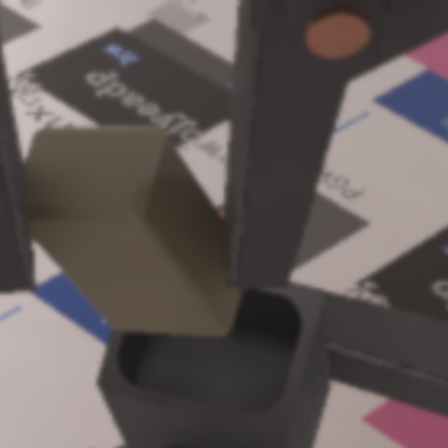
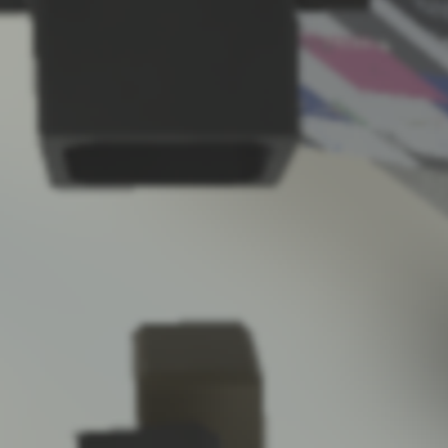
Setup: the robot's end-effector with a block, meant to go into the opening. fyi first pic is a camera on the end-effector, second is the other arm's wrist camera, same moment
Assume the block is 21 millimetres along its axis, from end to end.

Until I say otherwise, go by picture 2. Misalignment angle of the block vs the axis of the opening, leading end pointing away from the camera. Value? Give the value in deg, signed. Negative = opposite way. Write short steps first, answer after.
If it were straight, the block would be seen about 86° from end-on
It's seen about 105° from end-on
Its rear end leans 105 - 86 = 19° away from the camera, so its leading end points towards the camera
Final answer: -19
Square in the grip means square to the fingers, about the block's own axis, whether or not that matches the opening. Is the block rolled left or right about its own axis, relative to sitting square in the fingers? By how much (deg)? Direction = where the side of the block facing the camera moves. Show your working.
Across its leading end, its midline runs from (143, 345) to (246, 343)
Square in the fingers, that would run from (146, 340) to (244, 348)
So it's rolled about 21° right
Final answer: Right, 21 degrees
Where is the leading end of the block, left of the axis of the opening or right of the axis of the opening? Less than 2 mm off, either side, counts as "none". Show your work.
Leading end at (195, 344), opening at (167, 165)
Gap along the axis ≈ 12.5 mm
Pushed straight in, it lands at (187, 166)
Its miss has a component of 19.9 px right
Scale that way ≈ 13.75 px/mm
Offset = 19.9 / 13.75 = 1.4 mm
Final answer: none
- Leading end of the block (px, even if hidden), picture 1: (182, 296)
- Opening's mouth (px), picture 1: (208, 341)
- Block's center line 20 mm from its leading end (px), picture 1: (89, 178)
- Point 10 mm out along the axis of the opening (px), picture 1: (197, 296)
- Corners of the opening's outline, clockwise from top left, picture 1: (143, 261), (310, 301), (275, 421), (109, 380)
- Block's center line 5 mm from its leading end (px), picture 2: (197, 411)
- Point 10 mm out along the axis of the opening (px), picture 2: (174, 309)
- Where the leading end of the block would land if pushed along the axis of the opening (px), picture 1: (198, 351)
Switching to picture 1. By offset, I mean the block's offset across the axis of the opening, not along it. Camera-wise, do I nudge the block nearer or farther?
farther
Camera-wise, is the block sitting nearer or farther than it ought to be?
nearer
